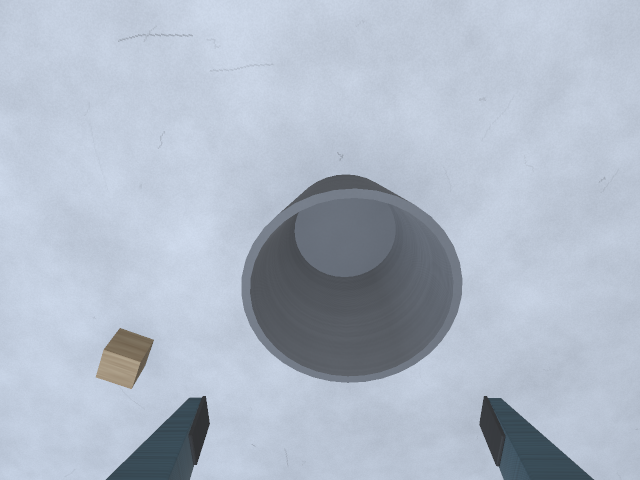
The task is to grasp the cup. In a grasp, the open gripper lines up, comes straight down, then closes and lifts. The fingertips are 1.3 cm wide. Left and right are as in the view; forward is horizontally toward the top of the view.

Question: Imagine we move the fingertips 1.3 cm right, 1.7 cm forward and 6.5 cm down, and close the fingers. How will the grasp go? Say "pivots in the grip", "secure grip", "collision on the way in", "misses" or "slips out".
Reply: collision on the way in

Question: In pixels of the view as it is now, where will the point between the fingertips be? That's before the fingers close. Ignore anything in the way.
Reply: (366, 279)

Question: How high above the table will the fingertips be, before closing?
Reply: 3.9 cm

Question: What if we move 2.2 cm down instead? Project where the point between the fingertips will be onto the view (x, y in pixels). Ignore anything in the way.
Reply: (341, 368)

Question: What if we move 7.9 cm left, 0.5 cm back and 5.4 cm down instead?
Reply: (169, 330)

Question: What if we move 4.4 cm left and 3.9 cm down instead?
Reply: (238, 341)

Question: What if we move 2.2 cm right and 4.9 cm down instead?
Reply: (389, 329)
